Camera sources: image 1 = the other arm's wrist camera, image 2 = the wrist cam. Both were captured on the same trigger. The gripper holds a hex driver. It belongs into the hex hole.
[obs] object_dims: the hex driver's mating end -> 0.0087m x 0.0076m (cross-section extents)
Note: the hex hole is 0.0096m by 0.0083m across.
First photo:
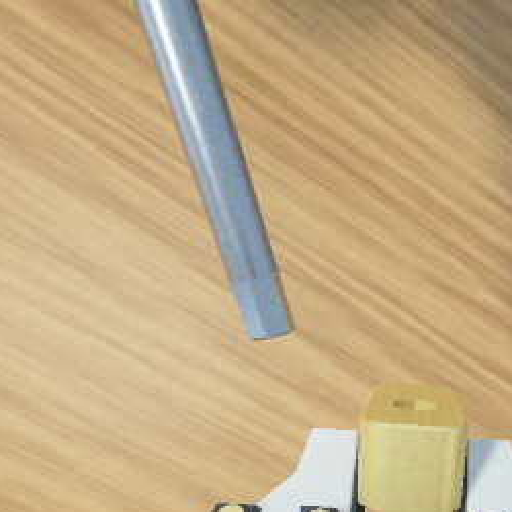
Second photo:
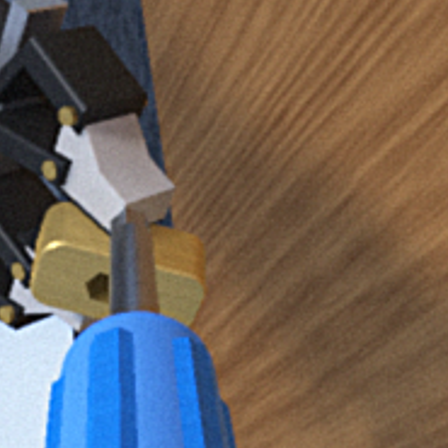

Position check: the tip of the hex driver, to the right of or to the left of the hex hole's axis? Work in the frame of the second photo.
right
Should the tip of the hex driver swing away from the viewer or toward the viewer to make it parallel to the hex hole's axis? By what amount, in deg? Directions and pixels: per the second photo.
toward, 16°
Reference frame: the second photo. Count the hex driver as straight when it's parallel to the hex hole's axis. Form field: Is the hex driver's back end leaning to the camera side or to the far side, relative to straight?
The back end leans 16° to the camera side.
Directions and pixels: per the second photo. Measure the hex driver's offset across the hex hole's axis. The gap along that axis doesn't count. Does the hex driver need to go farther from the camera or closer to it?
Farther from the camera, by 26.1 mm.
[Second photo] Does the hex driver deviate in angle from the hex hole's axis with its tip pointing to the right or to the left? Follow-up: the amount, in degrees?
left, 2°
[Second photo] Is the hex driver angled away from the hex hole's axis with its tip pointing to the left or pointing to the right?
left
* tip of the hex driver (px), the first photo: [273, 336]
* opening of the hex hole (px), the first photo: [414, 404]
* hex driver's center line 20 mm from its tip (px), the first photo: [234, 213]
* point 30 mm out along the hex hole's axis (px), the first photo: [424, 235]
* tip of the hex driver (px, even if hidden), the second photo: [130, 226]
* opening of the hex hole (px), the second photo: [105, 288]
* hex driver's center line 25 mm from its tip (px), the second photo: [132, 273]
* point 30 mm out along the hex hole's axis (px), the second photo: [98, 379]
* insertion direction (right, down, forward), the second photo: [0.05, -0.64, 0.76]
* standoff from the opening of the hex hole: 11.0 mm
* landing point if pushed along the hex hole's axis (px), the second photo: [131, 195]
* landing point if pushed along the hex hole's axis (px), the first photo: [276, 396]
